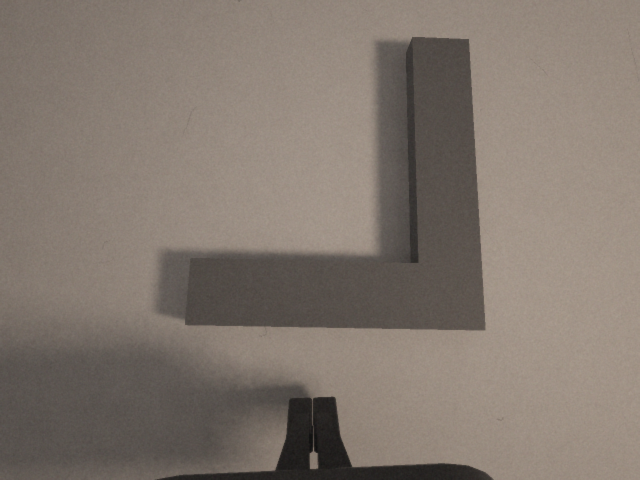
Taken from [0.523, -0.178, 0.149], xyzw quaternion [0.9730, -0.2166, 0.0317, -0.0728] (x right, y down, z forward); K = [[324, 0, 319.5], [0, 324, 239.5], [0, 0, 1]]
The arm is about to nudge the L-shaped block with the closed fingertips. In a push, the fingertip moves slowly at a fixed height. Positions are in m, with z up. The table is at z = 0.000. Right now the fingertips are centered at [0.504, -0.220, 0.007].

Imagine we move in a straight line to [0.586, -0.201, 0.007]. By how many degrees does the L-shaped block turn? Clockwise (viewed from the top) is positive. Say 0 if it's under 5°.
-12

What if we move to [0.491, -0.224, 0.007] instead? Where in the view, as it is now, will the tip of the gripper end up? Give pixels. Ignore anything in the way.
[287, 429]

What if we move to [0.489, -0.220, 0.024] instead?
[275, 440]
